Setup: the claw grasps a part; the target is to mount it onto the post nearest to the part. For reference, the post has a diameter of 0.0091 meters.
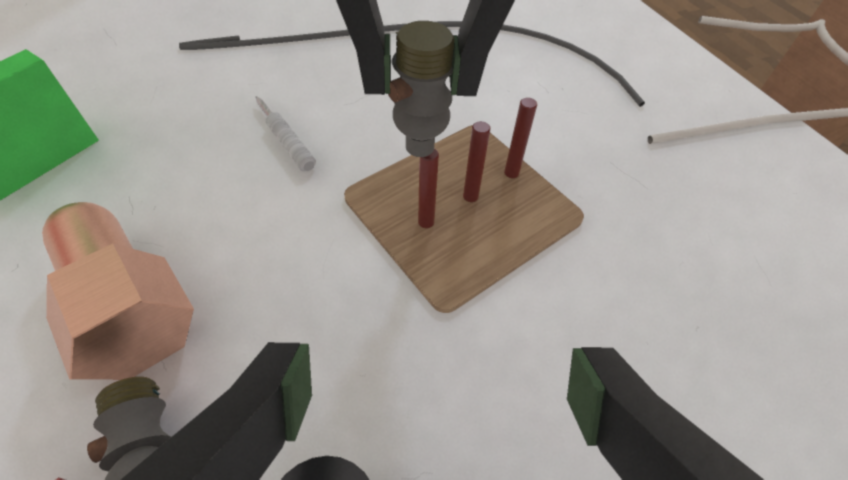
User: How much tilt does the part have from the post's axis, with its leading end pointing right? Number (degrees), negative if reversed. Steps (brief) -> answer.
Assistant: Leading end at (419, 147)
50 mm back along its center line: (424, 47)
If it were straight, that would be at (422, 47)
The difference has a component of 2.8 px right
At about 2.7 px/mm, that's 2.8 / 2.7 = 1.0 mm
Its tail end leans asin(1.0 / 50) = 1° that way, so its leading end points left
=> -1
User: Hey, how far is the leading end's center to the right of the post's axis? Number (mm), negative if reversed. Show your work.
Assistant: Leading end at (419, 147), post at (429, 153)
Gap along the axis ≈ 3.8 mm
Pushed straight on, it lands at (419, 153)
Its miss has a component of 9.5 px left
Scale that way ≈ 2.17 px/mm
Offset = 9.5 / 2.17 = 4.4 mm
=> -4.4
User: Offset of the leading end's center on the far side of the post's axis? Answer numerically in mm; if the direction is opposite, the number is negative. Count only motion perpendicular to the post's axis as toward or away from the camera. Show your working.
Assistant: Leading end at (419, 147), post at (429, 153)
Gap along the axis ≈ 3.8 mm
Pushed straight on, it lands at (419, 153)
Its miss has a component of 0.6 px to the near side
Scale that way ≈ 1.53 px/mm
Offset = 0.6 / 1.53 = 0.4 mm
=> -0.4
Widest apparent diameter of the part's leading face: 29 px
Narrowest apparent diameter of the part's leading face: 20 px
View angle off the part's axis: 47 deg
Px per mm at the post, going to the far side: 1.5
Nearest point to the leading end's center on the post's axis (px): (429, 147)
